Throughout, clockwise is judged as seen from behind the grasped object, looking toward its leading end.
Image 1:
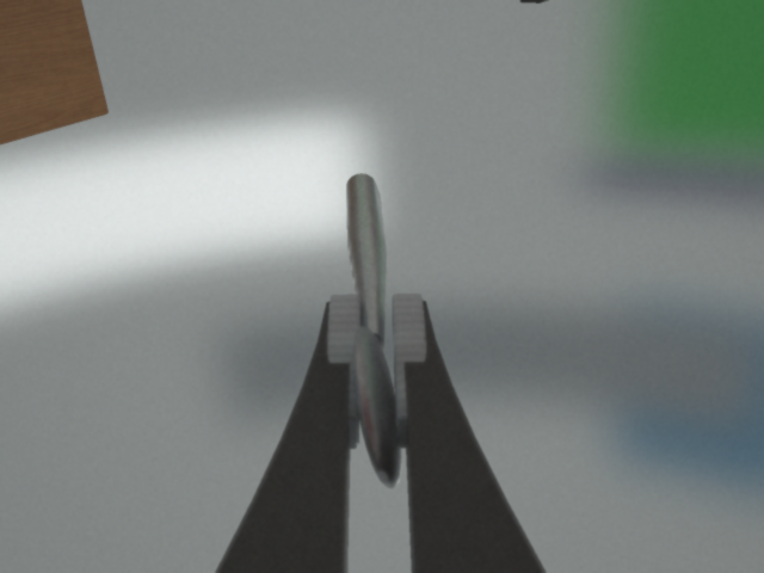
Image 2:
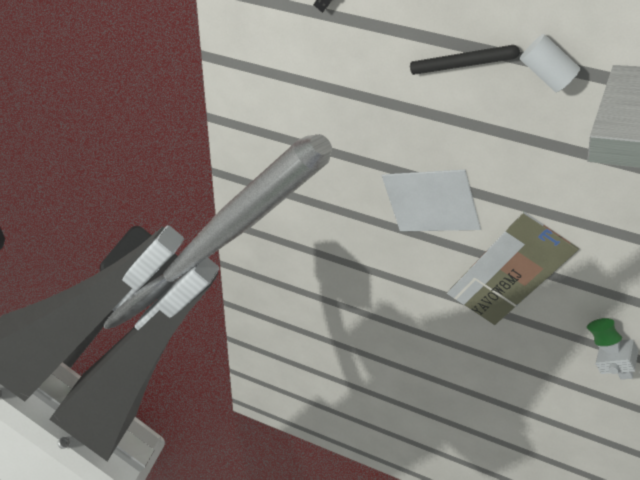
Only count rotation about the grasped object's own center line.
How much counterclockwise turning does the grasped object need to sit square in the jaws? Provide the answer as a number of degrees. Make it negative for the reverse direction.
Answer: -18

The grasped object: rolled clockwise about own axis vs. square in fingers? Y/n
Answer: no
